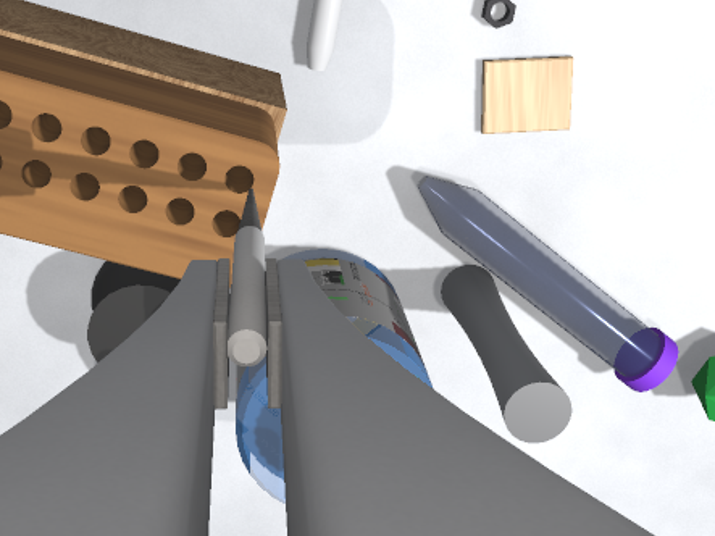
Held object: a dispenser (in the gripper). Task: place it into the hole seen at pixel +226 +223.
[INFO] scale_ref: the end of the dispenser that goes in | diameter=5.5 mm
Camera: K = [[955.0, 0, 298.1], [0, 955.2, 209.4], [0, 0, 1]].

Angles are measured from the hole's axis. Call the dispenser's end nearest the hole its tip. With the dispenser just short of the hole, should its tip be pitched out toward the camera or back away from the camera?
Out toward the camera
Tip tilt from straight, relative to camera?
1.6° away from the camera.
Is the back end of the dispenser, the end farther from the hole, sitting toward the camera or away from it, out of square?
Toward the camera
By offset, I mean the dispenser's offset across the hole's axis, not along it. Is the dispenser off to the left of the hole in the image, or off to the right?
It's off to the right.
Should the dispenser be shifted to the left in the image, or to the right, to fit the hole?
It should be shifted to the left.
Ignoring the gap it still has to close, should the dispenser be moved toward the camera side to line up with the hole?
No
